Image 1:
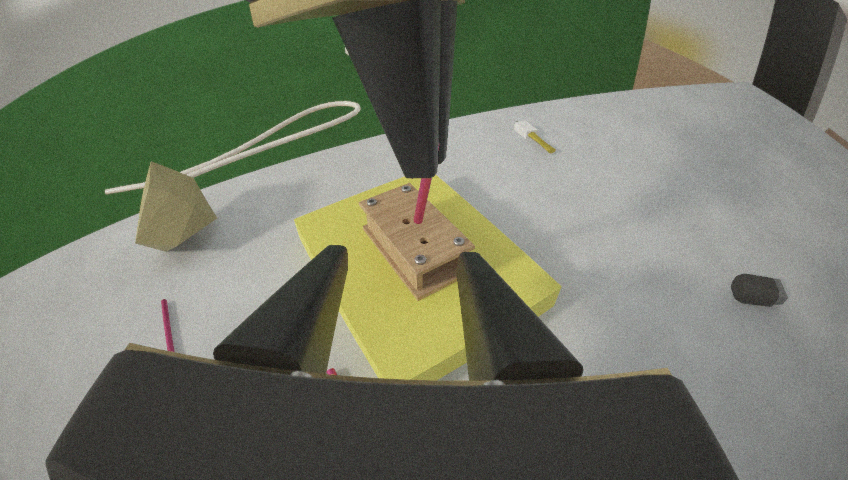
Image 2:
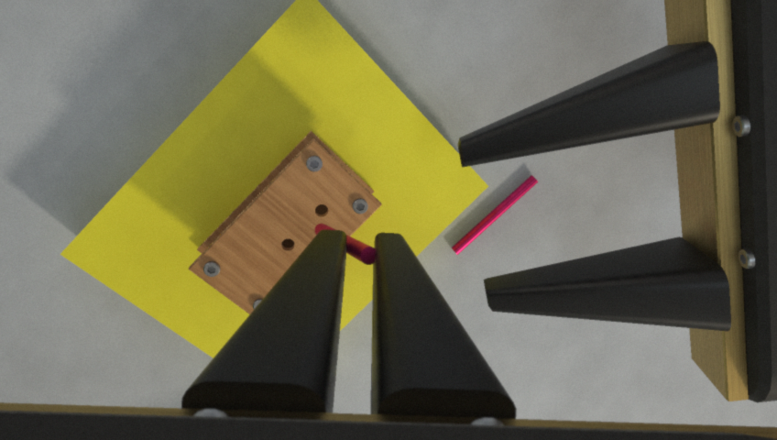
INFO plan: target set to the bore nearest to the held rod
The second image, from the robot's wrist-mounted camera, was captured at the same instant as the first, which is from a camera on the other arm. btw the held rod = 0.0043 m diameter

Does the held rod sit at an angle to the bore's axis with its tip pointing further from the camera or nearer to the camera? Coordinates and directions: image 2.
further
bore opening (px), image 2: (321, 210)
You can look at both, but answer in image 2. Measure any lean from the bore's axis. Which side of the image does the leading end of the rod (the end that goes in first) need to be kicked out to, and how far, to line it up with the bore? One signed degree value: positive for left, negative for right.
-12°
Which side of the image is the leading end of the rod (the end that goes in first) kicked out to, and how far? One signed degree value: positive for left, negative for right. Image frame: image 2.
12°
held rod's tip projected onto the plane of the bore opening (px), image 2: (319, 218)
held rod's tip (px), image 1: (418, 220)
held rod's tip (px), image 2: (321, 229)
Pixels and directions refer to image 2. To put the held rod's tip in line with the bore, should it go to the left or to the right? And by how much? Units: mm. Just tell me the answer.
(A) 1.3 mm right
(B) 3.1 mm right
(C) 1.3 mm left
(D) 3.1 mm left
A
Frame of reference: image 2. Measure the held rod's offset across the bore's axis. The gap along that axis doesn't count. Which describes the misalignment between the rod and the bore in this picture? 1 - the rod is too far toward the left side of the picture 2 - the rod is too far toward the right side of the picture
1
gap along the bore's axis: 11.5 mm
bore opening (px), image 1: (424, 240)
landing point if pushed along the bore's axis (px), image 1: (418, 238)
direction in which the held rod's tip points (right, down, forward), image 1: [-0.13, 0.54, 0.83]
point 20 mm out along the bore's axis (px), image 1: (423, 207)
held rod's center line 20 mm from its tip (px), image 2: (337, 238)
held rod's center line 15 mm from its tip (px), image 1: (422, 199)
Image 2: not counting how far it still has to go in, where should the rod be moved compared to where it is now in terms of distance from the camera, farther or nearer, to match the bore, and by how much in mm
nearer, 2.7 mm
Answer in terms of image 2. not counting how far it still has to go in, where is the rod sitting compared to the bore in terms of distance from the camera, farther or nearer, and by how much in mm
farther, 2.7 mm
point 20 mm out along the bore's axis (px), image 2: (325, 230)
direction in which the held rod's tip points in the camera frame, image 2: [-0.36, -0.11, 0.93]
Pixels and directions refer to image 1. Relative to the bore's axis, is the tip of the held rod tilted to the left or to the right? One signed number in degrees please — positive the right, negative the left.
-8
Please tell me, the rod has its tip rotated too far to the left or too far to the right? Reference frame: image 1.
Too far to the left.
